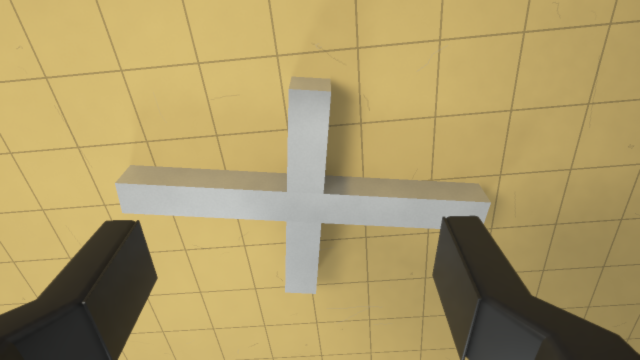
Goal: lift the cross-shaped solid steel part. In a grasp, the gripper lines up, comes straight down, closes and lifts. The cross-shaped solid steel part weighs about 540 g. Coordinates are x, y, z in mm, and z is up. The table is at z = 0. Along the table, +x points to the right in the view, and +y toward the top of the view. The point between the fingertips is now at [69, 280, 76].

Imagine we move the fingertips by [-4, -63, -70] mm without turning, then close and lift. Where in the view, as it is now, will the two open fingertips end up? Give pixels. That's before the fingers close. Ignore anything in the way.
[219, 252] and [377, 250]

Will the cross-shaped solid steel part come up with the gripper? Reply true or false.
true
